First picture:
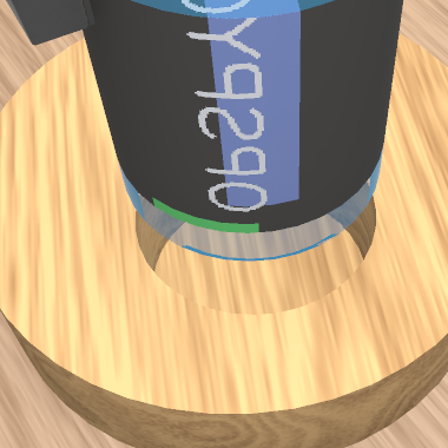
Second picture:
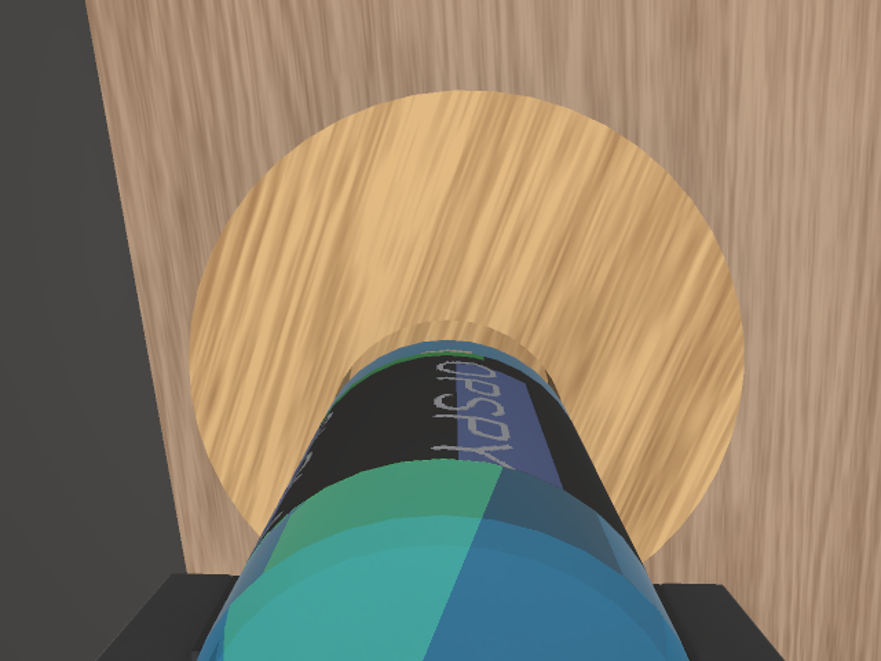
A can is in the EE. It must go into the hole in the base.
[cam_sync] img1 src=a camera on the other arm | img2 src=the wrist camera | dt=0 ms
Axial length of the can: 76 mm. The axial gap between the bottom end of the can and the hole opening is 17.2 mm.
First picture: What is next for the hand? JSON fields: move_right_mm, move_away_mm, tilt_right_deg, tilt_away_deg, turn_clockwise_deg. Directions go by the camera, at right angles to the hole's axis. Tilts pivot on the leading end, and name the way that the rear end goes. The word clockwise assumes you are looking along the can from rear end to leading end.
{"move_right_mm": 0.2, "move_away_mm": -0.4, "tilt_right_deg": 0, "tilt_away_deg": 0, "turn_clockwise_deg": 0}
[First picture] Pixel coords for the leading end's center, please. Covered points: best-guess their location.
(252, 161)
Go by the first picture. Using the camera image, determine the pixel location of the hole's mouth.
(256, 211)
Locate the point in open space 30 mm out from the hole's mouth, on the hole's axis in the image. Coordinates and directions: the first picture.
(251, 121)
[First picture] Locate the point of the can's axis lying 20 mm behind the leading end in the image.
(248, 94)
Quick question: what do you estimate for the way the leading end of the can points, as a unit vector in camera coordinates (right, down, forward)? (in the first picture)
[-0.03, 0.54, 0.84]
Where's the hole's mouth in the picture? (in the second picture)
(447, 435)
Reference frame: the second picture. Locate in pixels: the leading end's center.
(447, 463)
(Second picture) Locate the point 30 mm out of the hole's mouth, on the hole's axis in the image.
(446, 492)
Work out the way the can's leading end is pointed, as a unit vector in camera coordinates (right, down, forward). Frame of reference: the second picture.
[0.02, -0.22, 0.97]
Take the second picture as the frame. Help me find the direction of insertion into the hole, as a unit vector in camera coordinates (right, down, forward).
[0.02, -0.22, 0.97]
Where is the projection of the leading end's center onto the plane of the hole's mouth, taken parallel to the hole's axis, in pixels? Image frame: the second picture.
(447, 433)
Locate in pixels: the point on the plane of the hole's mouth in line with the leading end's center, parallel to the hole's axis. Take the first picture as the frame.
(255, 210)
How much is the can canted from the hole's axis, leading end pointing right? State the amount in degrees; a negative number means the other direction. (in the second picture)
0
